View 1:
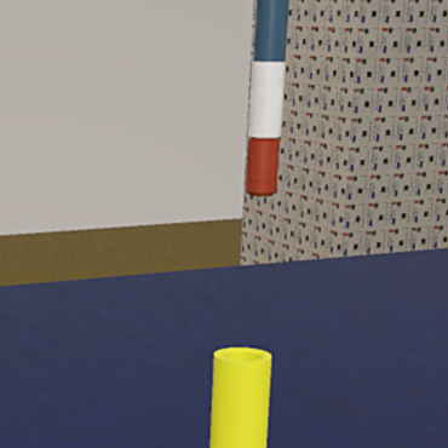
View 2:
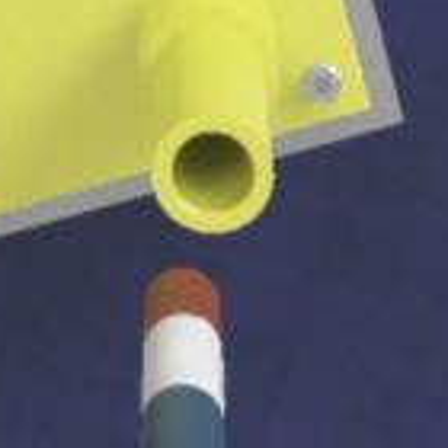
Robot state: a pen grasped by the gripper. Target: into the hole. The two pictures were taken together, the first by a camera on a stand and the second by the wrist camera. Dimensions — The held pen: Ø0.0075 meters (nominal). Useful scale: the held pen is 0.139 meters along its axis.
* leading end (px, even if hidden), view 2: [182, 300]
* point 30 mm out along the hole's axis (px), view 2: [216, 267]
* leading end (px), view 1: [260, 194]
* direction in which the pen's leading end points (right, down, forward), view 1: [-0.01, 0.95, 0.31]
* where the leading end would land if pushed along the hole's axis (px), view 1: [252, 352]
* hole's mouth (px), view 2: [212, 174]
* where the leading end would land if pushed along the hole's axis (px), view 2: [181, 174]
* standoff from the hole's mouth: 0.0392 m
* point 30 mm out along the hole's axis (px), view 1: [249, 234]
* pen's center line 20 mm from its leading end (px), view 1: [265, 109]
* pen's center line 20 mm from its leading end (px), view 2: [182, 376]
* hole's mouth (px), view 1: [242, 355]

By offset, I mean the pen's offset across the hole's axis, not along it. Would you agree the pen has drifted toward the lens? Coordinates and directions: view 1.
No
